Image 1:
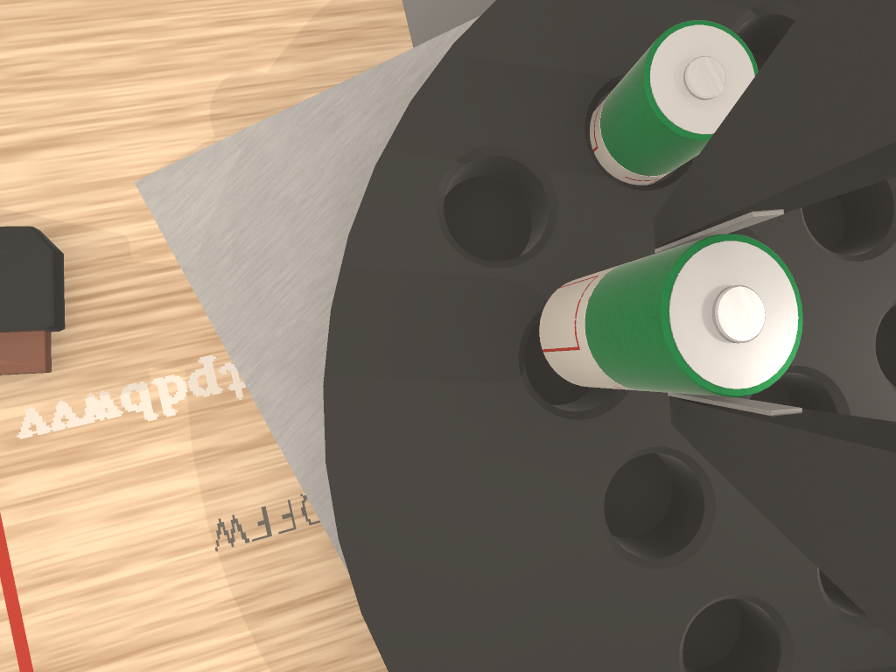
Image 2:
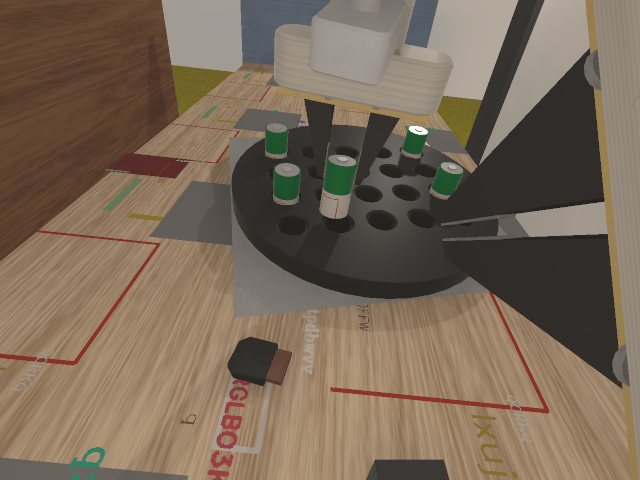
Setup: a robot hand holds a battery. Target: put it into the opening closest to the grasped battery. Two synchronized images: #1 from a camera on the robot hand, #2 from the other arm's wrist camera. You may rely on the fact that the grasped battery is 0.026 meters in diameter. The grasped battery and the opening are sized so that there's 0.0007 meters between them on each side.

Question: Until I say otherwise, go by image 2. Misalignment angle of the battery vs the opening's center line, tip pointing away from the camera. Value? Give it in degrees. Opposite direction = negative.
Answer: -8
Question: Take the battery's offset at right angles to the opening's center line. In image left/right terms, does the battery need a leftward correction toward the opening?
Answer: No
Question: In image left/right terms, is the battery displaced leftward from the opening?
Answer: Yes
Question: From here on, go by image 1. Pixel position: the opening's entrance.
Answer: (578, 358)
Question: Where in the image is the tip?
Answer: (589, 332)
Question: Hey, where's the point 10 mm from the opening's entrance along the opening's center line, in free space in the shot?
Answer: (592, 358)
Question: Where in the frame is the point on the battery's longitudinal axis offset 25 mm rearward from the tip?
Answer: (647, 325)
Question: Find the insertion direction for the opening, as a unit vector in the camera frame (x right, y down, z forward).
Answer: [-0.10, 0.03, 0.99]
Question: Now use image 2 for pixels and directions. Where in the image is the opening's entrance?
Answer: (338, 221)
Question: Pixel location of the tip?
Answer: (333, 211)
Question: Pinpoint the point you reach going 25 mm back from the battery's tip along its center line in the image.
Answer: (337, 187)
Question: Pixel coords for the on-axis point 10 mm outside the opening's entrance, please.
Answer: (340, 213)
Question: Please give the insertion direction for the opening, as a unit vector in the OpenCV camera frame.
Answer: [-0.11, 0.73, 0.67]
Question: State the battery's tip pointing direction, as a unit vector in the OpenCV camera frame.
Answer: [-0.13, 0.81, 0.57]
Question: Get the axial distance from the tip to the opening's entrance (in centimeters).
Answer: 1.1
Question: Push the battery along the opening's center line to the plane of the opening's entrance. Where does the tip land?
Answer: (331, 220)
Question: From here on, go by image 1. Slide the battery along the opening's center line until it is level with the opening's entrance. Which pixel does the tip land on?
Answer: (575, 333)
